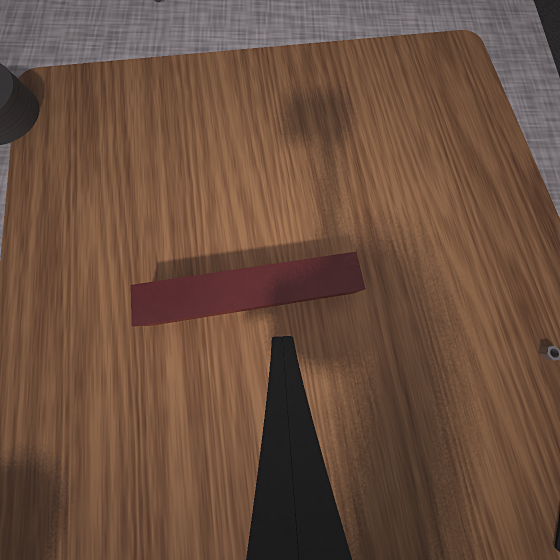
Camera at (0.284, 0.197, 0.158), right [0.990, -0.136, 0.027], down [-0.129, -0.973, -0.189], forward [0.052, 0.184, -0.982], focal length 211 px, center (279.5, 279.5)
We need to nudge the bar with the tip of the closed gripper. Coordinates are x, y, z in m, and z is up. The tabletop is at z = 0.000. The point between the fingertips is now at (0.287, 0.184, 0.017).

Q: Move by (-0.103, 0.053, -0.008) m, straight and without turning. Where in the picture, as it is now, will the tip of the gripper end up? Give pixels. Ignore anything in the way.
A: (125, 282)

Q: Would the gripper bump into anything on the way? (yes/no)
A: yes

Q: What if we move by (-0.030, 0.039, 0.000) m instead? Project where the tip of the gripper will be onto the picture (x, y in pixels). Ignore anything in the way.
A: (230, 286)
